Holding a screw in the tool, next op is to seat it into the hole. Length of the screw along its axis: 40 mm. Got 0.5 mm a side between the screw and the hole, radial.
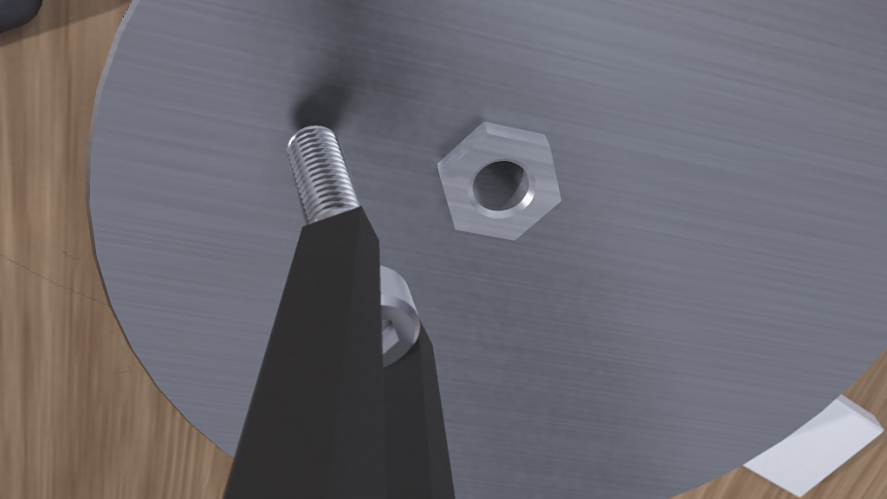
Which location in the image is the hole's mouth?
(501, 189)

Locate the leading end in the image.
(313, 147)

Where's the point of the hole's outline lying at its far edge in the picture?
(504, 213)

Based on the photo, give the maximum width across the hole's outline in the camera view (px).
58 px

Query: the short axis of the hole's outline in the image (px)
49 px

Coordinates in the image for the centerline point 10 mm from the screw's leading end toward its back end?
(325, 187)

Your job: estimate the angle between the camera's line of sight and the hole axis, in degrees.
31.6°

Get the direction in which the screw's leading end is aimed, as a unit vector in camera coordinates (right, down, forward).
[-0.26, -0.63, 0.73]

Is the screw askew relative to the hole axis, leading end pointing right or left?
left

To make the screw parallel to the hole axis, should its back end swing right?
no

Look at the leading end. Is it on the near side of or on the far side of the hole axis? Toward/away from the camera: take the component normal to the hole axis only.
near side

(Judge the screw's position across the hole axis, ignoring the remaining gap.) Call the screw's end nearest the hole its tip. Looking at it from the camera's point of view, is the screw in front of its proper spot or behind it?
front

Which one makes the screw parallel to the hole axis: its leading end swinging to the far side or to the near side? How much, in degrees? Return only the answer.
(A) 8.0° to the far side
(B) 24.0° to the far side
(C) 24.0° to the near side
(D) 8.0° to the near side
A

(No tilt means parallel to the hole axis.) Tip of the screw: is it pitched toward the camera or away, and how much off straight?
Toward, 8.0°

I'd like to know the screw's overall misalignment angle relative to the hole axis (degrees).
11.2°
